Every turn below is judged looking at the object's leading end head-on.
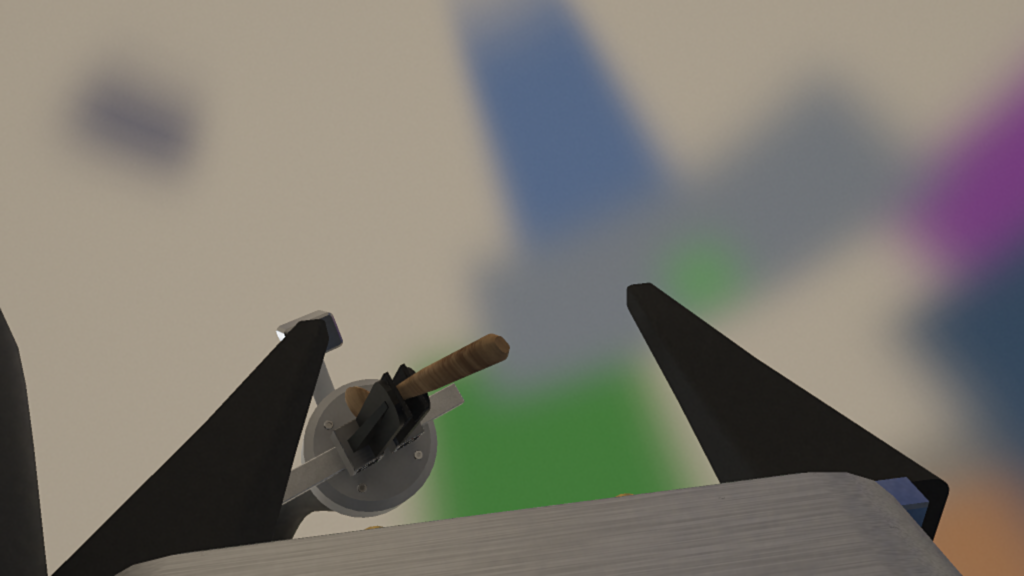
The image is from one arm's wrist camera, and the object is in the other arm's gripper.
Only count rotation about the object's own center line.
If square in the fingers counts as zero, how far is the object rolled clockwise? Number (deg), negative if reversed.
-17
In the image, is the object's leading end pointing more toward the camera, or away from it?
toward
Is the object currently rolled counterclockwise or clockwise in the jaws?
counterclockwise
